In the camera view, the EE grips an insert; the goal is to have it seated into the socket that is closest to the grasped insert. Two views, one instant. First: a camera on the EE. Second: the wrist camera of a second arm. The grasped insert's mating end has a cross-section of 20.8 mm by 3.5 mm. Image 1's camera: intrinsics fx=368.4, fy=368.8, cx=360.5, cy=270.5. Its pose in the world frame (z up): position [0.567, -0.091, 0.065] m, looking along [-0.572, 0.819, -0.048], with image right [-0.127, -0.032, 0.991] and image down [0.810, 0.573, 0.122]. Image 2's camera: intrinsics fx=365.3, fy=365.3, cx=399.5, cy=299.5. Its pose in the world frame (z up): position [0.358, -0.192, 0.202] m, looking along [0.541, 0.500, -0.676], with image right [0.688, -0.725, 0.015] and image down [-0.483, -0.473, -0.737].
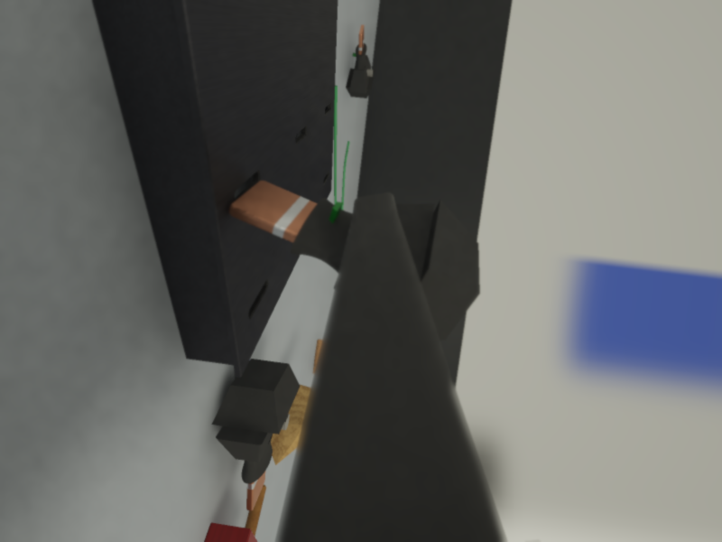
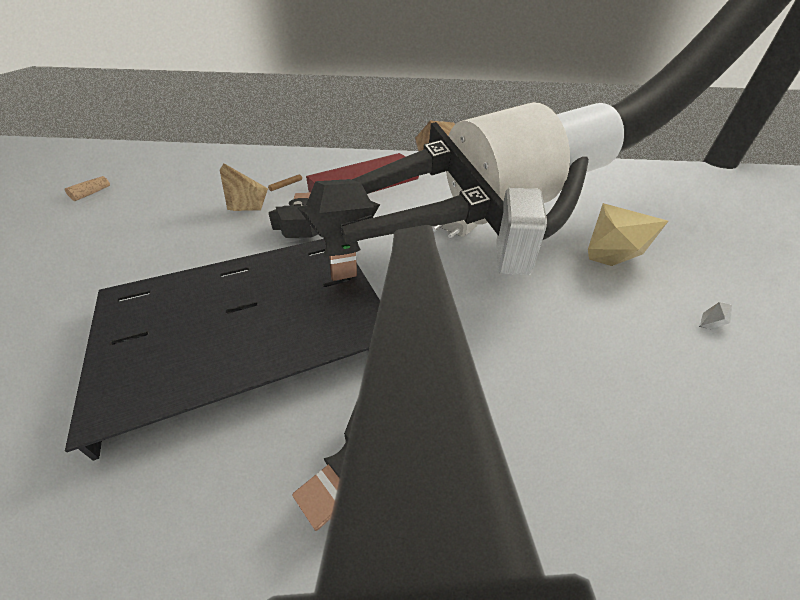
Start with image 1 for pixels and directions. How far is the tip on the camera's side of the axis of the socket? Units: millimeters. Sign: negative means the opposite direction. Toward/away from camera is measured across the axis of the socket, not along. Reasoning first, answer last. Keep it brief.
Image 1: tip at (246, 196), socket at (248, 186)
Image 2: tip at (344, 277), socket at (336, 282)
Let g be the gap along the axis, d the offset away from image 1's camera, and s the offset downward in image 1
s ≈ 3.0 mm
In image 1 it looks -0.4 mm out along the axis: 0.94 g + 0.35 d = -0.4
In image 2 it looks 6.3 mm across the axis (right is positive): -0.98 d + 0.18 s = 6.3
Solving: g = 1.8 mm, d = -5.9 mm
So: +5.9
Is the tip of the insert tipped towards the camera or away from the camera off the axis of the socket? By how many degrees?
0°
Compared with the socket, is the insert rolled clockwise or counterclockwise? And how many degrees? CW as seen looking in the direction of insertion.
Counterclockwise, 4°
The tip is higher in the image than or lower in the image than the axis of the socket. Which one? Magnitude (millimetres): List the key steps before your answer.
Tip at (246, 196), socket at (248, 186)
Gap along the axis ≈ 1.7 mm
Pushed straight in, it lands at (240, 195)
Its miss has a component of 9.7 px down in the image
Scale that way ≈ 3.29 px/mm
Offset = 9.7 / 3.29 = 2.9 mm
So: Lower, 2.9 mm
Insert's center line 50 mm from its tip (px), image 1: (397, 261)
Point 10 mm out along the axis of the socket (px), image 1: (279, 190)
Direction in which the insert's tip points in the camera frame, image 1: [-0.92, -0.40, -0.01]
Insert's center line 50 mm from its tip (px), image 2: (340, 213)
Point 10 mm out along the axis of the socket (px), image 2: (335, 271)
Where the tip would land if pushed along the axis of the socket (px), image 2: (344, 279)
